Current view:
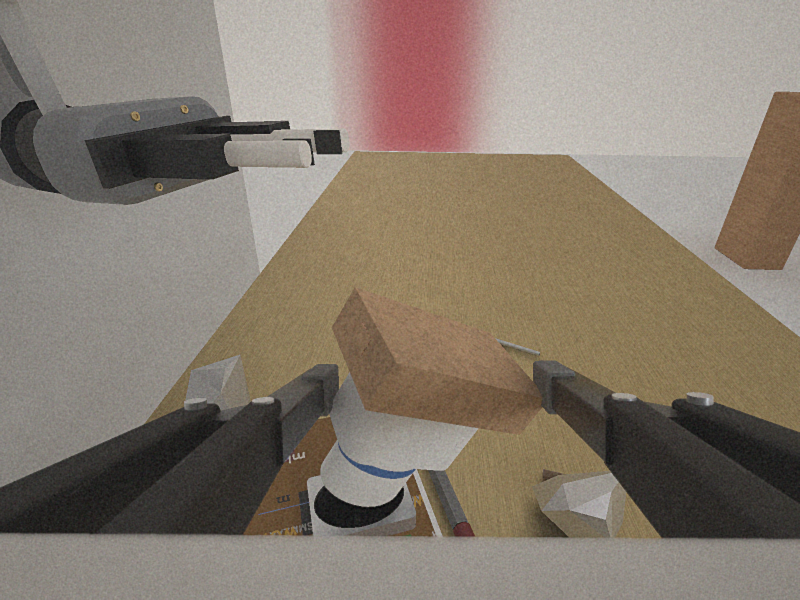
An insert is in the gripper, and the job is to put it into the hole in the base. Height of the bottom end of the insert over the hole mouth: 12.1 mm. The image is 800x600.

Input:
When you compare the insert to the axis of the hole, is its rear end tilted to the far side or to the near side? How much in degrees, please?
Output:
4° to the far side

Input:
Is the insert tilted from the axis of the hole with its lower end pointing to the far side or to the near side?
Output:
near side

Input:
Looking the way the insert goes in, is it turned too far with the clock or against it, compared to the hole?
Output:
Against it

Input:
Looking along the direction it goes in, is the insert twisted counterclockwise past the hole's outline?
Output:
Yes.

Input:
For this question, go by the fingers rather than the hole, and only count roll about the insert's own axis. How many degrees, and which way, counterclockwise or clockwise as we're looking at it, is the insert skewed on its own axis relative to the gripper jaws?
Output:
27 degrees counterclockwise

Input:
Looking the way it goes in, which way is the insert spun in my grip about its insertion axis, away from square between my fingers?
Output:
Counterclockwise

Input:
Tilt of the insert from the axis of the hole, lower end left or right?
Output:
left

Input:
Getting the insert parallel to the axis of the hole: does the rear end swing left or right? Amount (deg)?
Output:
30° left

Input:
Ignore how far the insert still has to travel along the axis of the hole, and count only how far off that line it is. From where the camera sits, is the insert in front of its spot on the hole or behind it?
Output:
in front

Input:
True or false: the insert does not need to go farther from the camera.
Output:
False

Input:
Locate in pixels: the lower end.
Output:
(359, 480)

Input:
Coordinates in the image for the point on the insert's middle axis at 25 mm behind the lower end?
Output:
(395, 427)

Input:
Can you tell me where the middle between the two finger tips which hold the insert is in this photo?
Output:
(434, 381)

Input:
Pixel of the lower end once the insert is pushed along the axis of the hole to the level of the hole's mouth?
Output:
(360, 503)
